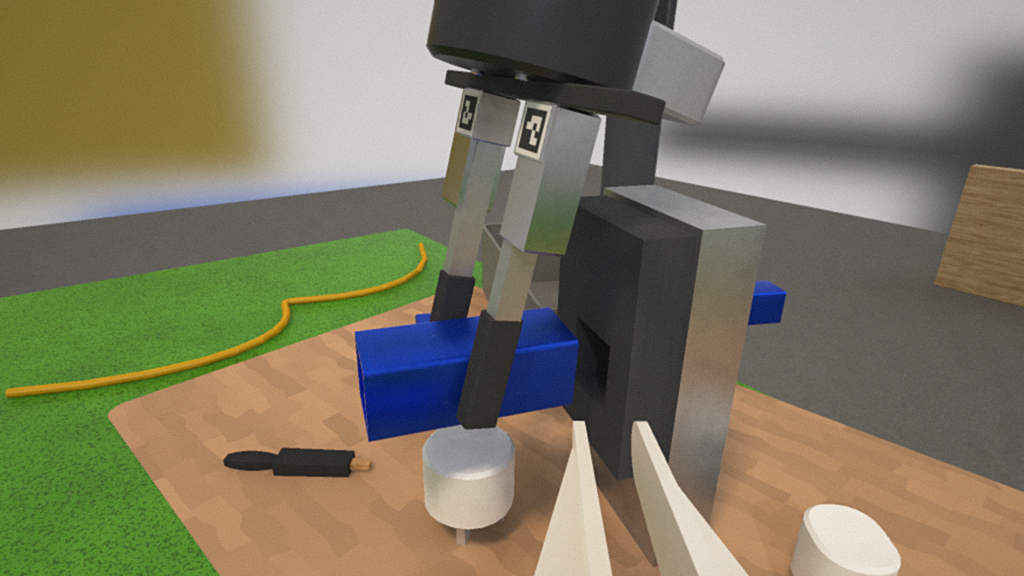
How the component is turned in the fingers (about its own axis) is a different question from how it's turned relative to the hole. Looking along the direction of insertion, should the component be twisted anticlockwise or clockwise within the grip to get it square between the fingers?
anticlockwise
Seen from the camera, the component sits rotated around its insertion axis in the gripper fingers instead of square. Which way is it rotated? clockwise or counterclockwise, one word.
clockwise
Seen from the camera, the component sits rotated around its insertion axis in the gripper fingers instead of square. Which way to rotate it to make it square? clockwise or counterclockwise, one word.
counterclockwise
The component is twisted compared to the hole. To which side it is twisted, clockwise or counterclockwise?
Clockwise
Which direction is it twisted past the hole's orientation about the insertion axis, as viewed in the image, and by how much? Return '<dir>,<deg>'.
clockwise,3.8
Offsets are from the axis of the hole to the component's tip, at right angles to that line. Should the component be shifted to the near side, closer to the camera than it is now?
No
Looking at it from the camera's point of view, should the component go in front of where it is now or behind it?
behind
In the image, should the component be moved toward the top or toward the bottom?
Bottom
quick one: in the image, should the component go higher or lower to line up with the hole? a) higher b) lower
b
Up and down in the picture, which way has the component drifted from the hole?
Up
